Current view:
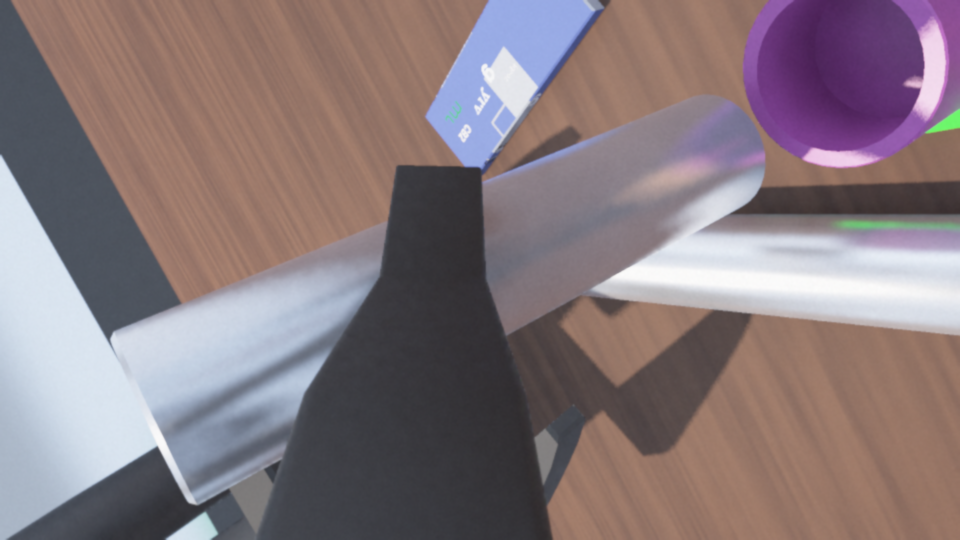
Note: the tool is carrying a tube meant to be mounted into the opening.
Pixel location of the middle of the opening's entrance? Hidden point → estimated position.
(832, 72)
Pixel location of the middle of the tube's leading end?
(711, 154)
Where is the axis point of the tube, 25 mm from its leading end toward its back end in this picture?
(635, 190)
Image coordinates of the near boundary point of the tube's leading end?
(757, 130)
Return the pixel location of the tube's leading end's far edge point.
(671, 174)
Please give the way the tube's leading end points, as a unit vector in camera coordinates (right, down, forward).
[0.80, -0.39, 0.45]
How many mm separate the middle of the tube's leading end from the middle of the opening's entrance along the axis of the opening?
9.1 mm
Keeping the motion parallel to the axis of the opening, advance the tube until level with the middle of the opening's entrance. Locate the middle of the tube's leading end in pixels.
(734, 142)
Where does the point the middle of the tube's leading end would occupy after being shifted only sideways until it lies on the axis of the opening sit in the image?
(808, 84)
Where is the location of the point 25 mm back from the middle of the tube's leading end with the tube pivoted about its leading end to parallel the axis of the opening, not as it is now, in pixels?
(640, 192)
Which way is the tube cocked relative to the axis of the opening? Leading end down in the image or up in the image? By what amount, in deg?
2° down
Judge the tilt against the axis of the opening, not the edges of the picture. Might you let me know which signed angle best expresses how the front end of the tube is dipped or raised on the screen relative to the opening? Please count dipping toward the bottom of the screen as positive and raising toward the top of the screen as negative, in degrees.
+2°
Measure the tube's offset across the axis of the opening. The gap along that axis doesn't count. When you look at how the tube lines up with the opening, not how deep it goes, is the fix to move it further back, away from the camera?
No
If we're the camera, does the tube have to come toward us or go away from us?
toward us
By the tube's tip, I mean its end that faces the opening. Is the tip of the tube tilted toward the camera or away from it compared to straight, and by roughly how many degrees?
Toward the camera, 2°
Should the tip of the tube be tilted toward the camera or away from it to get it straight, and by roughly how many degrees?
Away from the camera, 2°
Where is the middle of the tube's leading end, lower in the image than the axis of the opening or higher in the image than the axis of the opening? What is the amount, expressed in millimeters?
3.3 mm lower
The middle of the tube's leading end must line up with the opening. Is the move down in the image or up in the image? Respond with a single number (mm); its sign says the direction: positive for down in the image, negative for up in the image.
-3.3
